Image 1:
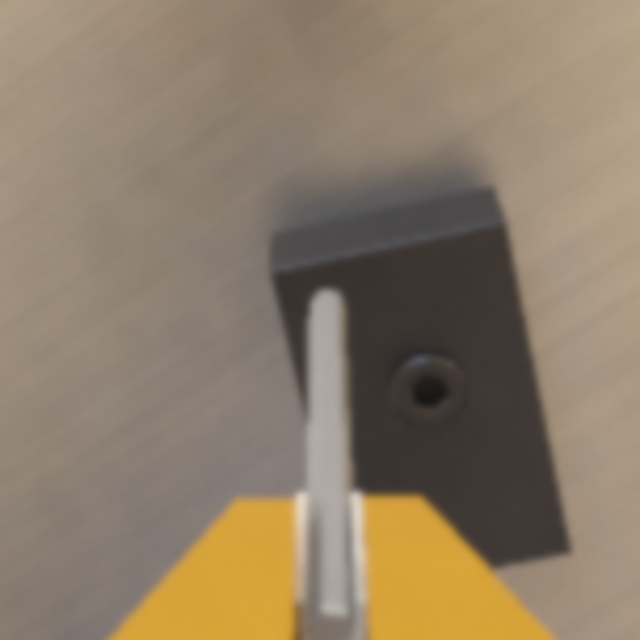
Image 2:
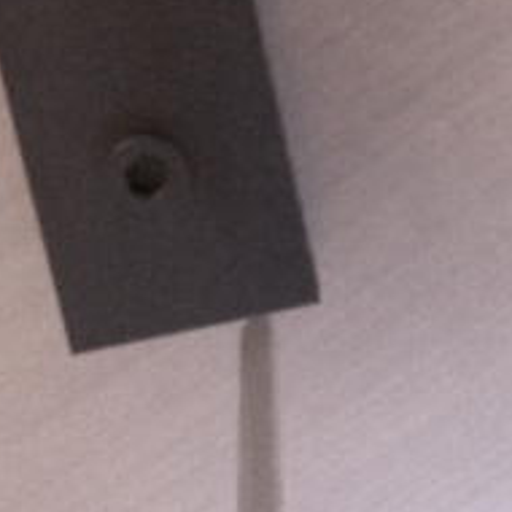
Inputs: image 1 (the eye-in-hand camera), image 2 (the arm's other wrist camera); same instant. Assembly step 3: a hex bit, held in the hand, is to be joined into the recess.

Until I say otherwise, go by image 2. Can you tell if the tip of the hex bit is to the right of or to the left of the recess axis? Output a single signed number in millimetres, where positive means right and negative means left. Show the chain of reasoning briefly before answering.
Tip at (258, 330), recess at (145, 177)
Gap along the axis ≈ 9.4 mm
Pushed straight in, it lands at (258, 308)
Its miss has a component of 113.0 px right
Scale that way ≈ 8.66 px/mm
Offset = 113.0 / 8.66 = 13.0 mm
Answer: +13.0
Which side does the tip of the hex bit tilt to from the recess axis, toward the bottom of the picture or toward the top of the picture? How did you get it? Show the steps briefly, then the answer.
Tip at (258, 330)
50 mm back along its center line: (260, 509)
If it were straight, that would be at (256, 489)
The difference has a component of 20.4 px toward the bottom of the picture
At about 10.97 px/mm, that's 20.4 / 10.97 = 1.9 mm
Its tail end leans asin(1.9 / 50) = 2° that way, so its tip points toward the top of the picture
Answer: Up
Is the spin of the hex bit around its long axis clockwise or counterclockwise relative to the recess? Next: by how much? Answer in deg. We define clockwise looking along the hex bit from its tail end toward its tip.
Counterclockwise, 9 degrees
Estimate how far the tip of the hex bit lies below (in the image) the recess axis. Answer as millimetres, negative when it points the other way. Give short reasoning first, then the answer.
Tip at (258, 330), recess at (145, 177)
Gap along the axis ≈ 9.4 mm
Pushed straight in, it lands at (258, 308)
Its miss has a component of 129.8 px toward the bottom of the picture
Scale that way ≈ 8.43 px/mm
Offset = 129.8 / 8.43 = 15.4 mm
Answer: +15.4
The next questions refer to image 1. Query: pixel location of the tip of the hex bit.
(327, 304)
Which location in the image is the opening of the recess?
(429, 394)
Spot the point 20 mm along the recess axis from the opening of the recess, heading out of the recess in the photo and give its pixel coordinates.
(440, 461)
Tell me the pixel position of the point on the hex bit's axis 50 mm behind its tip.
(329, 469)
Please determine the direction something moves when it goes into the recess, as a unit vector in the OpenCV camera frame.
[0.01, -0.30, 0.95]
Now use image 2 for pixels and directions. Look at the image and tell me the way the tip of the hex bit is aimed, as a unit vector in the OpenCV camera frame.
[0.02, -0.26, 0.96]
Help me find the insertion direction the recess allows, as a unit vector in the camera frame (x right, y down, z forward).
[0.03, -0.23, 0.97]
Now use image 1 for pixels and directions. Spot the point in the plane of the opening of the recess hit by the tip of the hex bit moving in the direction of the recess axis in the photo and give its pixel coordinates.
(326, 278)
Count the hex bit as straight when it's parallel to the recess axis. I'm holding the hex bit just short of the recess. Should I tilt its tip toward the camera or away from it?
Toward the camera.
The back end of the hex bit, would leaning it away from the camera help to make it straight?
Yes
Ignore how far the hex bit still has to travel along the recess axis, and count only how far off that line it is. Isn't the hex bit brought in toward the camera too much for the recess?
Yes
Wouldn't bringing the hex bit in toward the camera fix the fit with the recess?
No
